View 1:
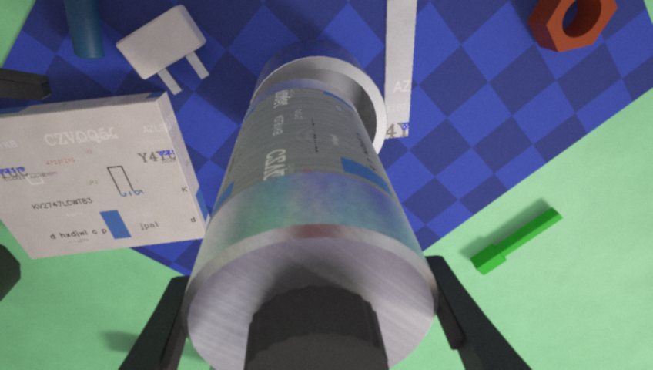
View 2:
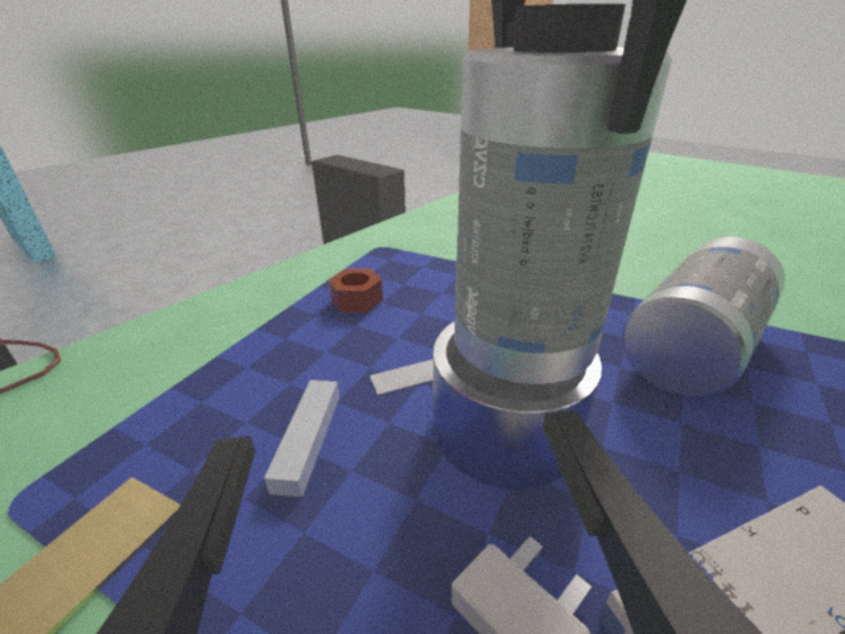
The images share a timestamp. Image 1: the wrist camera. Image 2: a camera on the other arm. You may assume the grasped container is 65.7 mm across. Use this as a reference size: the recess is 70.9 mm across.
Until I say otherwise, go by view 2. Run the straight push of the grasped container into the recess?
Not yet. Shift the grasped container 3.2 mm to the left and 9.3 mm further from the camera. Then slide it straight in.
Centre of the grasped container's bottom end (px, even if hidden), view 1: x=302, y=137
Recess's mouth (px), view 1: x=318, y=130
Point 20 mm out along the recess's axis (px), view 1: x=320, y=144
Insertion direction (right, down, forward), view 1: [-0.09, -0.53, 0.84]
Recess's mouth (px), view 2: x=514, y=352
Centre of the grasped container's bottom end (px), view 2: x=523, y=340
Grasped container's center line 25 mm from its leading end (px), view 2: x=529, y=294
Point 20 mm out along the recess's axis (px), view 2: x=519, y=320
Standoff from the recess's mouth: 15.0 mm
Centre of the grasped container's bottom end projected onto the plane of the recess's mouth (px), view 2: x=519, y=365
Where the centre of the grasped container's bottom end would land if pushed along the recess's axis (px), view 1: x=302, y=127
